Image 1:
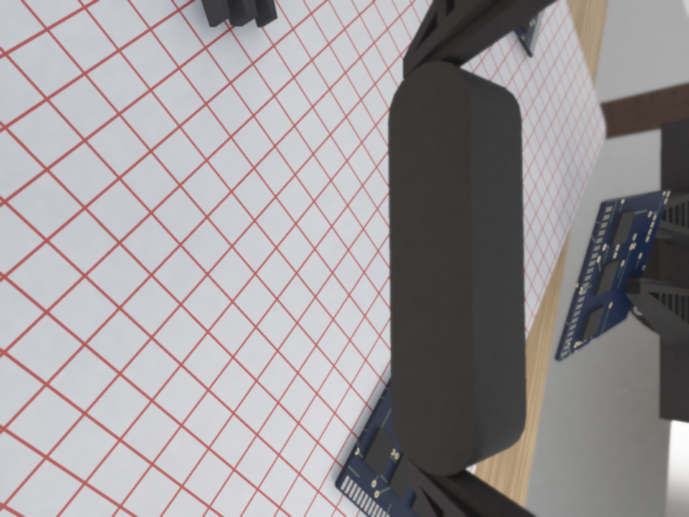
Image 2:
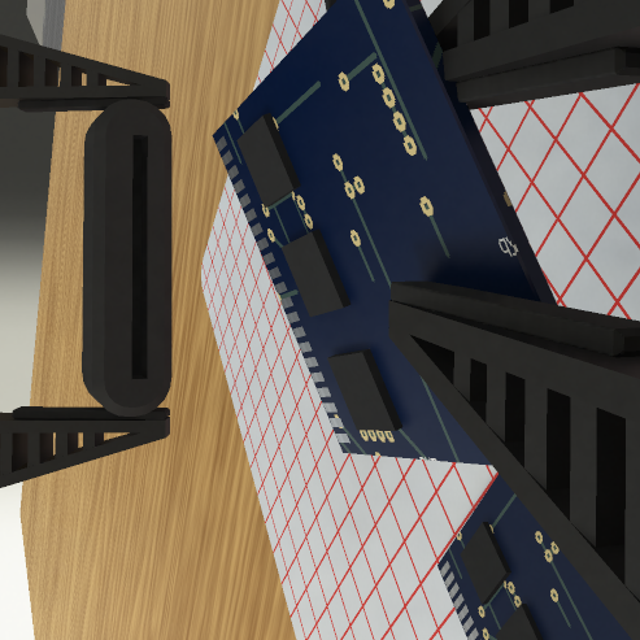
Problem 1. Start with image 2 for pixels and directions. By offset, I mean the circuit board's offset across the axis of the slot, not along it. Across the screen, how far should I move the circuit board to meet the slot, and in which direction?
7.9 mm to the left
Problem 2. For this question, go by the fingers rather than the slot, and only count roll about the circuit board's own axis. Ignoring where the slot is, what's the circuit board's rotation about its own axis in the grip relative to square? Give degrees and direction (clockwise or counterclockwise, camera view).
20° counterclockwise
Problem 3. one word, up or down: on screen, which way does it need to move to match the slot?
up
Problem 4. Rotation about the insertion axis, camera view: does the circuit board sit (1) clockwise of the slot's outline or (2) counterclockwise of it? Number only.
2
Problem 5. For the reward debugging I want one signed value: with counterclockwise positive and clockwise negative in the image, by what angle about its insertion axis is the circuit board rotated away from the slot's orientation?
20°
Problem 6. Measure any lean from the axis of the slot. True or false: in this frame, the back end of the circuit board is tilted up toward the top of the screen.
True
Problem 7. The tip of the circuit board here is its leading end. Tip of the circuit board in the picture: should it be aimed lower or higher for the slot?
higher
